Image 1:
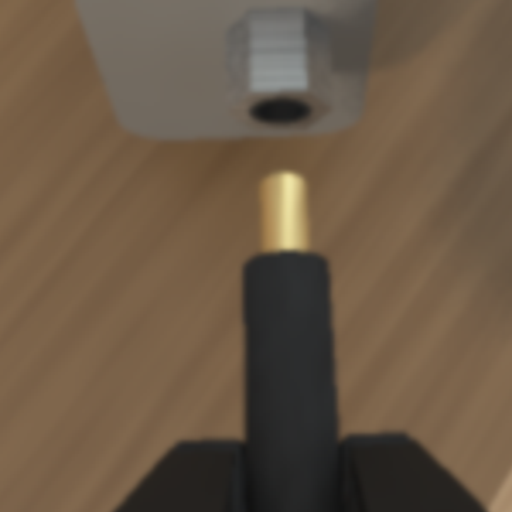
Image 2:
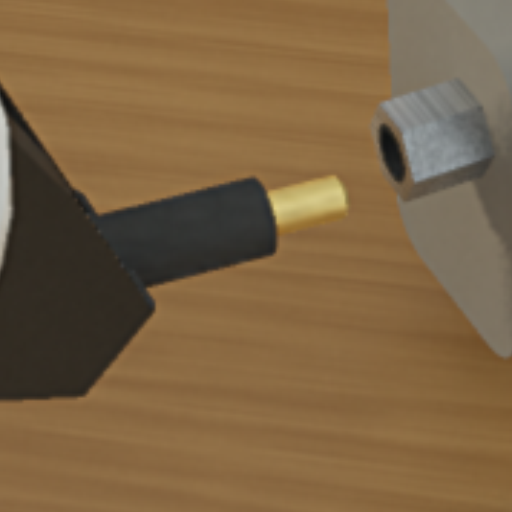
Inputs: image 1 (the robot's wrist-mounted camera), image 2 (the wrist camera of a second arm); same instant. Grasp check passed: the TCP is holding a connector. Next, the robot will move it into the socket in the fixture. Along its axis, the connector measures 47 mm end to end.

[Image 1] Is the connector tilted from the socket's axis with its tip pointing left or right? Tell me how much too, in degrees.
0°
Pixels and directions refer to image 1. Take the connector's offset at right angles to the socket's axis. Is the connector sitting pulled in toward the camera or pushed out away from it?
Pushed out away from the camera, 4.0 mm.
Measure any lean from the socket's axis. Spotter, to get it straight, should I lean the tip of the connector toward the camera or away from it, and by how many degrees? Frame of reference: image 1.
Toward the camera, 5°
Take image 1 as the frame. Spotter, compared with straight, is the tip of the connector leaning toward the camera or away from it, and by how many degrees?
Away from the camera, 5°
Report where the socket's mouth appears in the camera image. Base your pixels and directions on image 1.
(280, 111)
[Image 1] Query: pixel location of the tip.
(282, 178)
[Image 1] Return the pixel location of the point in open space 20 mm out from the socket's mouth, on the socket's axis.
(285, 277)
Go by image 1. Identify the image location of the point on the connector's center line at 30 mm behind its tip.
(292, 441)
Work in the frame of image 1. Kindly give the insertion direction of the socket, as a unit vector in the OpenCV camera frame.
[-0.03, -0.88, 0.48]
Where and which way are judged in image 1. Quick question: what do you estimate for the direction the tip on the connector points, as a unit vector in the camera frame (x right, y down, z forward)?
[-0.04, -0.83, 0.56]
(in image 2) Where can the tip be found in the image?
(342, 195)
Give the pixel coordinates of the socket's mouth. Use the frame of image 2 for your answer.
(391, 153)
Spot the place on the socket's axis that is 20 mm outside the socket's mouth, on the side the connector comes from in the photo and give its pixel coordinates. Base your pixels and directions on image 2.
(243, 202)
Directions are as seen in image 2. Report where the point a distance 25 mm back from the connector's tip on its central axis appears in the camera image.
(155, 243)
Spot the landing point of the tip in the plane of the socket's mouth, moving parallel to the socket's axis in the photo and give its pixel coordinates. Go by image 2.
(393, 179)
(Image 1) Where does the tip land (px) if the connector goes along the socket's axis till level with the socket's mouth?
(281, 124)
